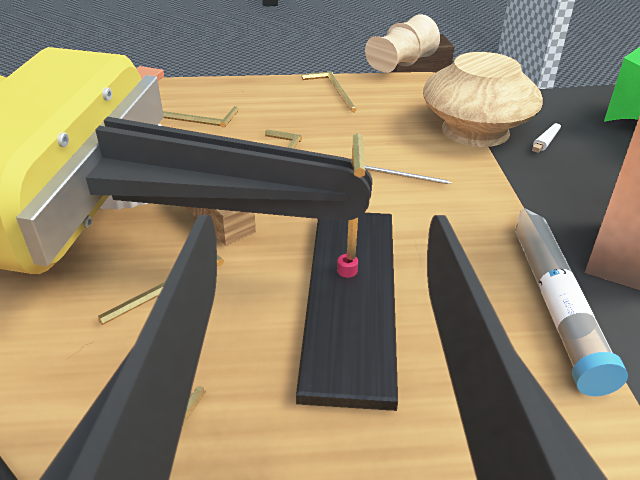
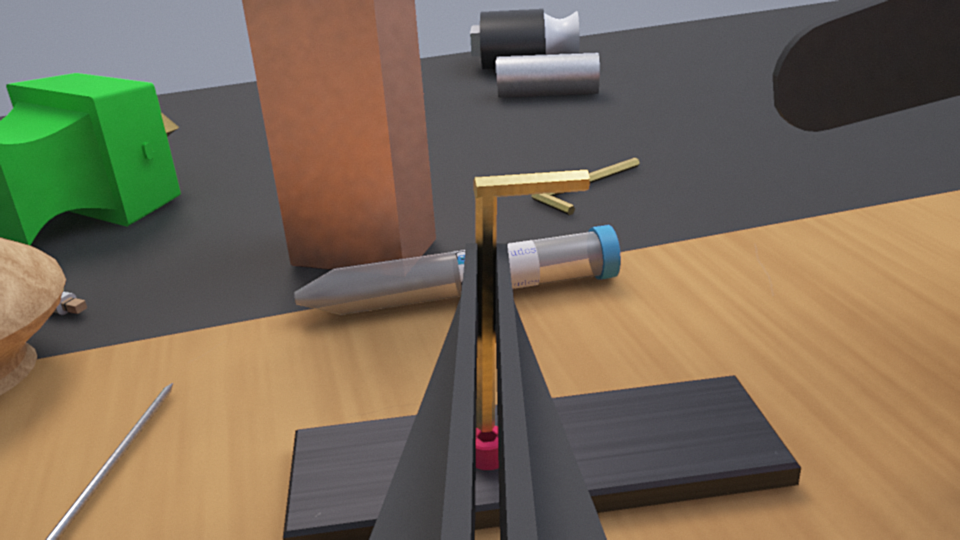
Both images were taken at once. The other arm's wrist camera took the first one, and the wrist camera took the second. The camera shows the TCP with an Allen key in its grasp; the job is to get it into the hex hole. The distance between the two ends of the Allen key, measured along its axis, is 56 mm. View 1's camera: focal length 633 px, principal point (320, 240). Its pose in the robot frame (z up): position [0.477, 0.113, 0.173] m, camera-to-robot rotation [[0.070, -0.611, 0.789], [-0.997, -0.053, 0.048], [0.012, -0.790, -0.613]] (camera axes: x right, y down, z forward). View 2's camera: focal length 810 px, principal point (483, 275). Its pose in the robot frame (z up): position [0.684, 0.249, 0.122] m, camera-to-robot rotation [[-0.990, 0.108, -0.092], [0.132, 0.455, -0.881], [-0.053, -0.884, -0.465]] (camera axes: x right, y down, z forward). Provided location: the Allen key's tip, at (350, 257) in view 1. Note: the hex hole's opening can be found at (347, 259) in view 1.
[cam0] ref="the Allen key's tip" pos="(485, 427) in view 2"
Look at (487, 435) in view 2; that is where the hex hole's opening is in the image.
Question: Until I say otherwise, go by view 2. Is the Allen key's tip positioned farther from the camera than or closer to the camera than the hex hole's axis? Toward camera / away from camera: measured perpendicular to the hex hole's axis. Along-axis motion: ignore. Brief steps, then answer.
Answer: View 2: leading end at (485, 427), hex hole at (487, 435)
View 1: leading end at (350, 257), hex hole at (347, 259)
Let g be the gap along the axis, d the offset away from view 2's camera, and s the offset to the right in view 2
s ≈ -0.2 mm
In view 2 it looks 1.7 mm out along the axis: 0.78 g + 0.63 d = 1.7
In view 1 it looks 1.2 mm across the axis (right is positive): 1.0 d - 0.1 s = 1.2
Solving: g = 1.2 mm, d = 1.2 mm
=> Farther
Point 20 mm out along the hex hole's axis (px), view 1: (349, 219)
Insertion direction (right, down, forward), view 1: [-0.01, 0.79, 0.61]
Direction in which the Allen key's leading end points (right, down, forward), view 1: [-0.01, 0.76, 0.65]
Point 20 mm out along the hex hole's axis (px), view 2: (482, 356)
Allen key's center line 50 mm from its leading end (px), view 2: (486, 207)
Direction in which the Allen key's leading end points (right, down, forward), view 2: [0.00, 0.89, 0.46]
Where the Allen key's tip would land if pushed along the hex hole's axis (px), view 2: (486, 432)
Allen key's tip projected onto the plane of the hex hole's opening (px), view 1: (350, 259)
